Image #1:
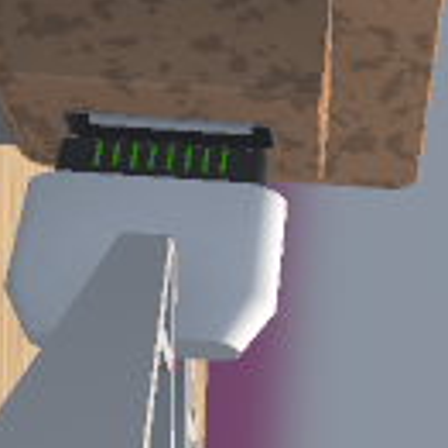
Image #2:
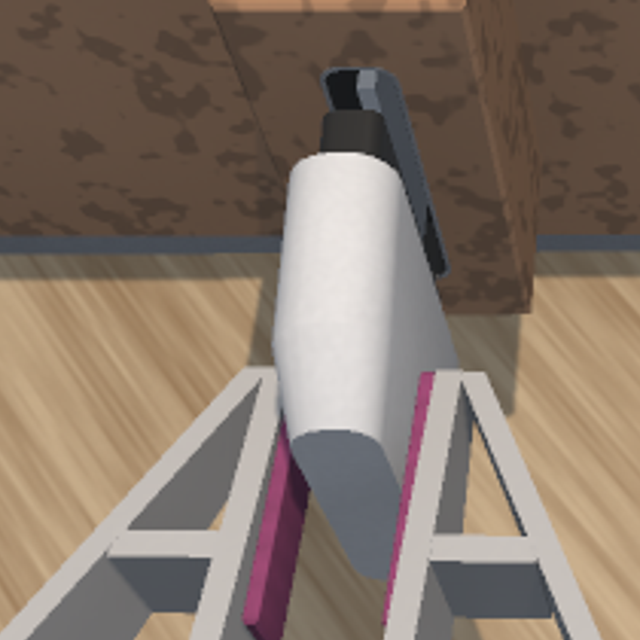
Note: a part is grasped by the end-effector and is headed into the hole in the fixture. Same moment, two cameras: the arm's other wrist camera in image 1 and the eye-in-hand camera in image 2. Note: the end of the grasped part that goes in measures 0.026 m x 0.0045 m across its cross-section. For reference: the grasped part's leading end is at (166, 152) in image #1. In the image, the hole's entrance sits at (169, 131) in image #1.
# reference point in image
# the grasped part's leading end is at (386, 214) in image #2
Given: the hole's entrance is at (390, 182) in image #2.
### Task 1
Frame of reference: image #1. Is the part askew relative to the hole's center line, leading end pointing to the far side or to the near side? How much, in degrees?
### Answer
Near side, 3°
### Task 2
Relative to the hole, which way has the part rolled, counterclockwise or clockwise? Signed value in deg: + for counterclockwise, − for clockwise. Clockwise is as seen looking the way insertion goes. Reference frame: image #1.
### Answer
1
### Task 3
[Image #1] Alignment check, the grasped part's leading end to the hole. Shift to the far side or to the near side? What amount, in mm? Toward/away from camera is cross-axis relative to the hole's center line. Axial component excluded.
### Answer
0 mm
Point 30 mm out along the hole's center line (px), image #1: (133, 340)
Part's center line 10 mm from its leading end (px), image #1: (155, 220)
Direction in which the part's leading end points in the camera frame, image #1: [0.03, -0.90, 0.43]
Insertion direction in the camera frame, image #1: [0.02, -0.88, 0.48]
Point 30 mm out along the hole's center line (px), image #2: (348, 508)
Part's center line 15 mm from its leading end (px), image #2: (376, 372)
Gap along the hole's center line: 3 mm
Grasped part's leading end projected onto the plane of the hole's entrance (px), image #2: (390, 182)
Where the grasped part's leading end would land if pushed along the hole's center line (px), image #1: (170, 131)
